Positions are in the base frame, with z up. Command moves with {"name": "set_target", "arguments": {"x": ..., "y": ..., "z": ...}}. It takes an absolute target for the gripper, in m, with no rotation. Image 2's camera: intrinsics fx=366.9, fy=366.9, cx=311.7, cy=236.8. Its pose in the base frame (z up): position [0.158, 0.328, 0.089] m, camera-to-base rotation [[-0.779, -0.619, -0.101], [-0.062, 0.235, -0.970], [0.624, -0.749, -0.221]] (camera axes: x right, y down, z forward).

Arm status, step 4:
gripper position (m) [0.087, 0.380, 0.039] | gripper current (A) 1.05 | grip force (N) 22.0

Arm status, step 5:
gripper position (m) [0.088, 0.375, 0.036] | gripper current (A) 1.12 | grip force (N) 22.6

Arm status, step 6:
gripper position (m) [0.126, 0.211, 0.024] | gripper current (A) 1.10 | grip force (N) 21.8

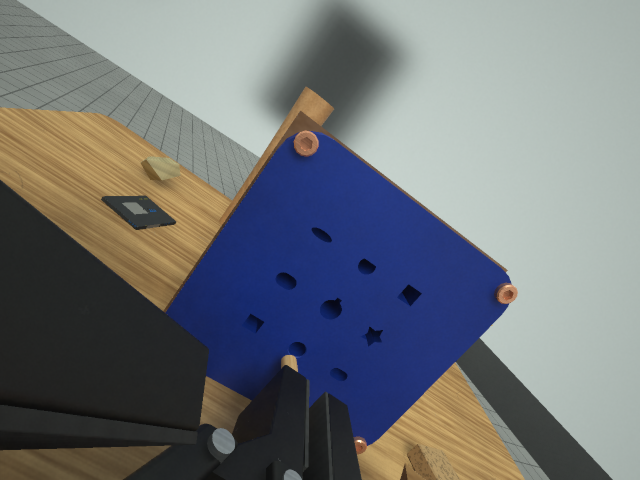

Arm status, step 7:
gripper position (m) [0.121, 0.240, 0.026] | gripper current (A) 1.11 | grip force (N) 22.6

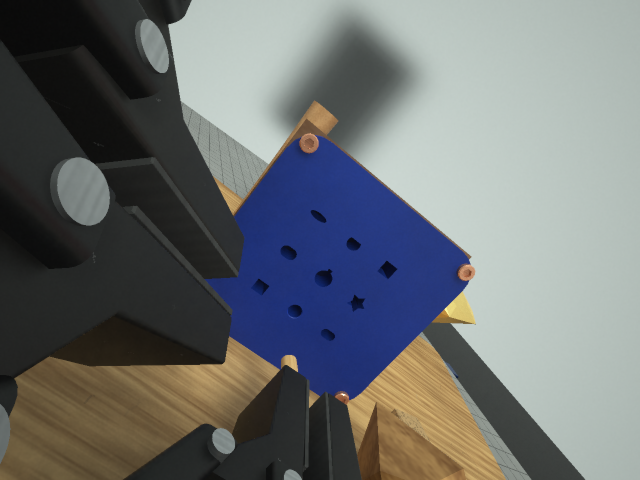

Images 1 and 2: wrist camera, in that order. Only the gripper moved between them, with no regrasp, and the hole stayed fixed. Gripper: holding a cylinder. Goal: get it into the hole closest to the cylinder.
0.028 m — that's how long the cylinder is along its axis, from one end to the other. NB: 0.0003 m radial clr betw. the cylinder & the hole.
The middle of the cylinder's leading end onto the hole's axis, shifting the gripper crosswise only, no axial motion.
{"name": "set_target", "arguments": {"x": 0.121, "y": 0.240, "z": 0.027}}
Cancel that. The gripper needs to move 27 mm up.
{"name": "set_target", "arguments": {"x": 0.121, "y": 0.240, "z": 0.053}}
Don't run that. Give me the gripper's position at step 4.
[0.087, 0.380, 0.039]
